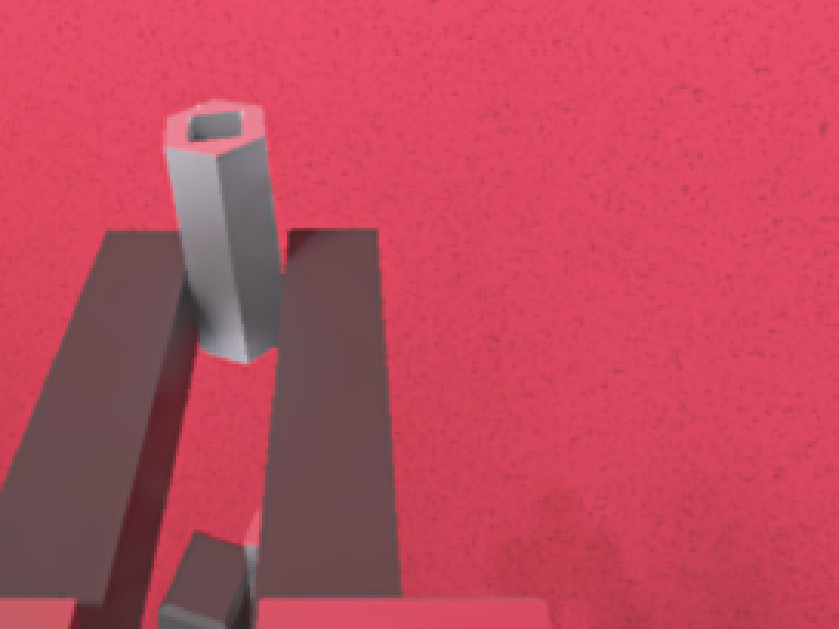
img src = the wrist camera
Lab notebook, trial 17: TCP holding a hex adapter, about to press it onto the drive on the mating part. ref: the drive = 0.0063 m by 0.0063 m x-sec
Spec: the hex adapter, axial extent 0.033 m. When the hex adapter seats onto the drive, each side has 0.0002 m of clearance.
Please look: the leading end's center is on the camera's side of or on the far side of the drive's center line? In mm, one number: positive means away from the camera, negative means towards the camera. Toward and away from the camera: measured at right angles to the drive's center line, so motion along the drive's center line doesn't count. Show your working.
Leading end at (245, 329), drive at (268, 530)
Gap along the axis ≈ 45.9 mm
Pushed straight on, it lands at (265, 538)
Its miss has a component of 7.2 px towards the camera
Scale that way ≈ 5.49 px/mm
Offset = 7.2 / 5.49 = 1.3 mm
So: -1.3
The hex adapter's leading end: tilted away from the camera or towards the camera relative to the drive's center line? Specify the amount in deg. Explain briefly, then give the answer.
Leading end at (245, 329)
30 mm back along its center line: (217, 145)
If it were straight, that would be at (228, 149)
The difference has a component of 5.2 px away from the camera
At about 4.44 px/mm, that's 5.2 / 4.44 = 1.2 mm
Its tail end leans asin(1.2 / 30) = 2° that way, so its leading end points towards the camera
So: towards, 2°
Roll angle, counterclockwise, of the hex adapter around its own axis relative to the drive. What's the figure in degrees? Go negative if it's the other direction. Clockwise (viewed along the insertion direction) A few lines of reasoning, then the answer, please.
Across its leading end, its midline runs from (202, 335) to (288, 323)
Matched to the drive, that would run from (205, 323) to (286, 335)
So it's rolled about 23° counterclockwise
So: +23
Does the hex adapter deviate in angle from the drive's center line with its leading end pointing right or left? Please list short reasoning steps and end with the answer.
Leading end at (245, 329)
30 mm back along its center line: (217, 145)
If it were straight, that would be at (228, 149)
The difference has a component of 10.3 px left
At about 8.17 px/mm, that's 10.3 / 8.17 = 1.3 mm
Its tail end leans asin(1.3 / 30) = 2° that way, so its leading end points right
So: right
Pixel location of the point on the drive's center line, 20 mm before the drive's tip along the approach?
(260, 447)
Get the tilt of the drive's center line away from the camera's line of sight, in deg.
36°
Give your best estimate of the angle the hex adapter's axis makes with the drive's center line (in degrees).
3°
